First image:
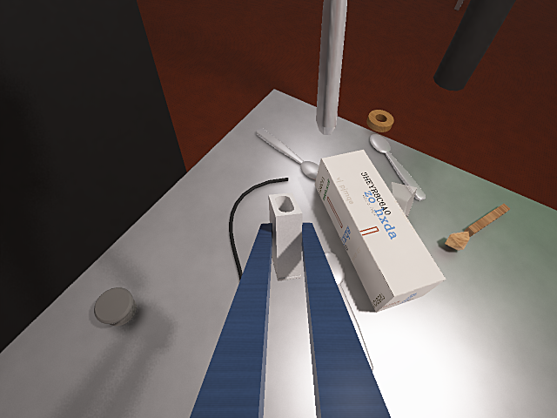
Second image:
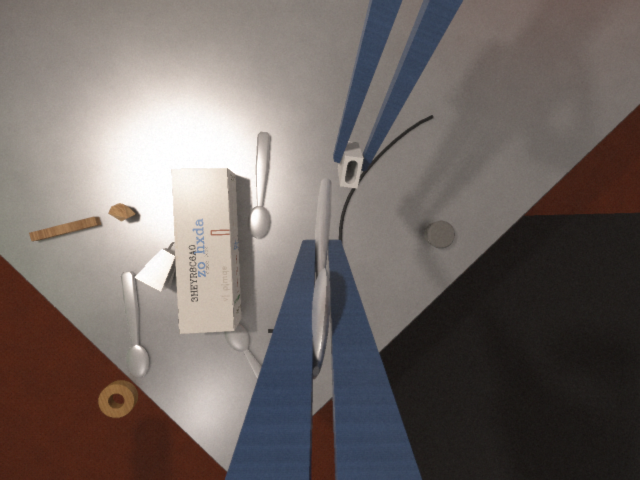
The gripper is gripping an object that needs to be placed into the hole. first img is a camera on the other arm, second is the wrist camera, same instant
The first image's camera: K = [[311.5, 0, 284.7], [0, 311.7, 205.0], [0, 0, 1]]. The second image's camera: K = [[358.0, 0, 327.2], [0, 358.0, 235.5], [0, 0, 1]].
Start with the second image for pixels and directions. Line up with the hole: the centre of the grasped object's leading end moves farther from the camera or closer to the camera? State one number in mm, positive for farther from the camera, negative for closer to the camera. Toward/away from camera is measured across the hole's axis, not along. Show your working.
The second image: leading end at (324, 188), hole at (351, 172)
The first image: leading end at (324, 132), hole at (284, 203)
Let g be the gap along the axis, d the offset away from the second image's camera, and s the offset to the right in the second image
s ≈ -18.0 mm
In the second image it looks 5.4 mm out along the axis: 0.35 g + 0.93 d + 0.1 s = 5.4
In the first image it looks 31.2 mm out along the axis: 0.88 g + 0.42 d - 0.21 s = 31.2
Solving: g = 33.5 mm, d = -4.9 mm
Answer: 4.9
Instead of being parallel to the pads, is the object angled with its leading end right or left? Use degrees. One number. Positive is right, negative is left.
2
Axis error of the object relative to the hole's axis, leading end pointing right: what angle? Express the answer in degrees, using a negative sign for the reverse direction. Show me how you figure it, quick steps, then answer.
Leading end at (324, 188)
50 mm back along its center line: (322, 228)
If it were straight, that would be at (325, 228)
The difference has a component of 3.0 px left
At about 2.1 px/mm, that's 3.0 / 2.1 = 1.4 mm
Its rear end leans asin(1.4 / 50) = 2° that way, so its leading end points right
Answer: 2
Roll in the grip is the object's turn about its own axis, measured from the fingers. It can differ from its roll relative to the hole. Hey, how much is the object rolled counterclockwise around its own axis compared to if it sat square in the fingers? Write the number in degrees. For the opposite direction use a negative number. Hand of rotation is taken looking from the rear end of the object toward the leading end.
-10
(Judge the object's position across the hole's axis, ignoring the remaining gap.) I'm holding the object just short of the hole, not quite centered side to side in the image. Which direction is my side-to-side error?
Leftward.
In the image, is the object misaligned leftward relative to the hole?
Yes
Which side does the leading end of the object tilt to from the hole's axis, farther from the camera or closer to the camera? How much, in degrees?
0°
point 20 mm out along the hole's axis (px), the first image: (283, 164)
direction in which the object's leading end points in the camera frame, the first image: [-0.02, 0.88, 0.47]
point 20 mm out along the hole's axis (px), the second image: (353, 183)
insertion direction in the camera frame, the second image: [-0.02, -0.50, 0.87]
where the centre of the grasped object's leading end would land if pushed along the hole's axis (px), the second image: (324, 169)
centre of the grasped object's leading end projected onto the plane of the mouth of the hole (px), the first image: (321, 199)
